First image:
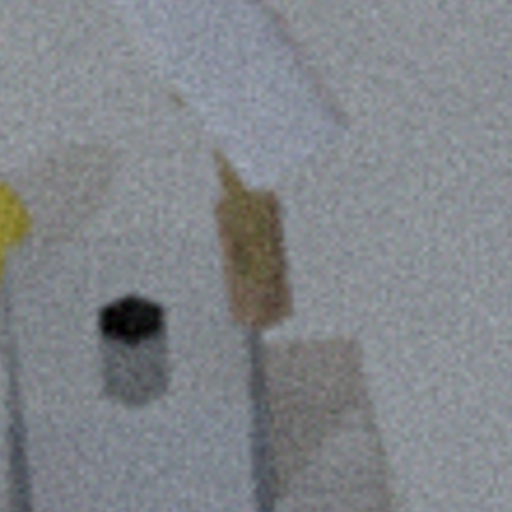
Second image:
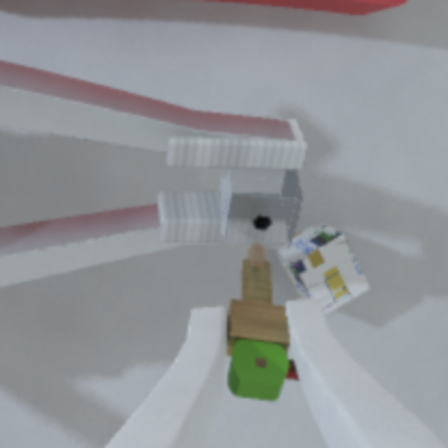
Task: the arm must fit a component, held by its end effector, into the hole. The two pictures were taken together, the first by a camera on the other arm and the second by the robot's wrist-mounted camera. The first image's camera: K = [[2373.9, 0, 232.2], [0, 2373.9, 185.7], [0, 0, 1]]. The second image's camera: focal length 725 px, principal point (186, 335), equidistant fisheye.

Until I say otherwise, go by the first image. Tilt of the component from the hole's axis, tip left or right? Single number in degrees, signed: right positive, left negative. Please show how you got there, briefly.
Tip at (261, 306)
10 mm back along its center line: (245, 190)
If it were straight, that would be at (259, 181)
The difference has a component of 14.7 px left
At about 17.06 px/mm, that's 14.7 / 17.06 = 0.9 mm
Its tail end leans asin(0.9 / 10) = 5° that way, so its tip points right
Answer: +5
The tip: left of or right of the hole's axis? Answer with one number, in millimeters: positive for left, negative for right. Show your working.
Tip at (261, 306), hole at (131, 319)
Gap along the axis ≈ 0.4 mm
Pushed straight in, it lands at (261, 310)
Its miss has a component of 130.2 px right
Scale that way ≈ 16.28 px/mm
Offset = 130.2 / 16.28 = 8.0 mm
Answer: -8.0
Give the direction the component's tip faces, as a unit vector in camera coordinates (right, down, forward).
[0.10, 0.71, 0.70]
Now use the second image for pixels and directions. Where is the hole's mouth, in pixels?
(262, 223)
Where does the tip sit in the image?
(256, 250)
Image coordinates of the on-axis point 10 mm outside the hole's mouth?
(265, 251)
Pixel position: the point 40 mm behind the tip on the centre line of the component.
(257, 370)
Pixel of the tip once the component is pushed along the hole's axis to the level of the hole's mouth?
(256, 248)
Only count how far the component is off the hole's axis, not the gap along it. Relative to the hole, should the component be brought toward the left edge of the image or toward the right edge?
It should be brought toward the right edge.
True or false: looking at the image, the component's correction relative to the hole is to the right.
True
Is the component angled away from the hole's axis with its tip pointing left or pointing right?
Right
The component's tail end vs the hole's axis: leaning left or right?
Left
